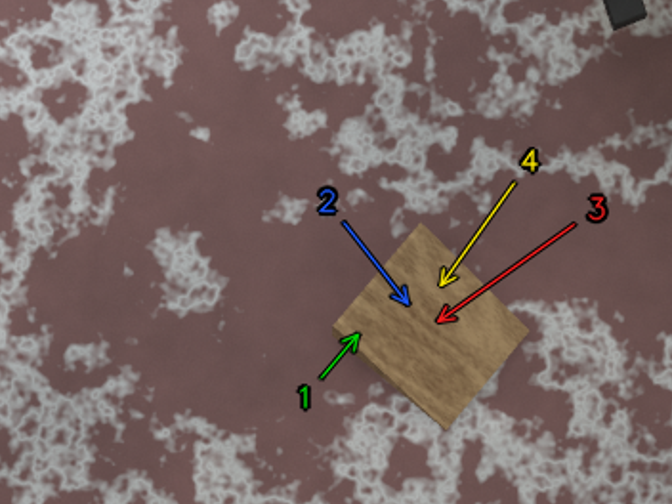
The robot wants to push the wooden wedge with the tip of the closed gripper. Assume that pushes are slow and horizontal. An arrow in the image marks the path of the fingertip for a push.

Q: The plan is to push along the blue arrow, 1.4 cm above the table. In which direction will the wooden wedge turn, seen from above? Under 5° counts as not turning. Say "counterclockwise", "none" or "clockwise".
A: none
